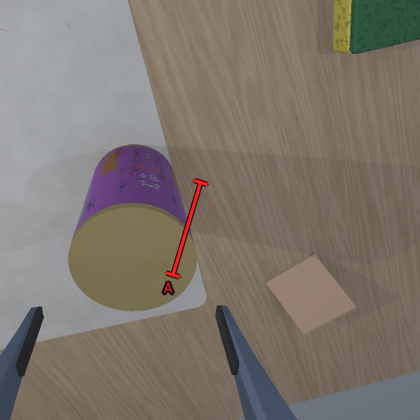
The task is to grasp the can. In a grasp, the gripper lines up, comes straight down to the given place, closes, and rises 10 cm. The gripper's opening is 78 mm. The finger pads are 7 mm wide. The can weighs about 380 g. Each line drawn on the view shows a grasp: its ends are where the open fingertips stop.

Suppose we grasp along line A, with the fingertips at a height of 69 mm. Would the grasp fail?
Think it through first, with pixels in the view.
Open fingertips: (173, 274) and (200, 182)
Way in: clear.
The fingers overlap it by 41 mm from their tips.
They meet a corner or a slope.
That's too steep for friction to hold.
Answer: Yes
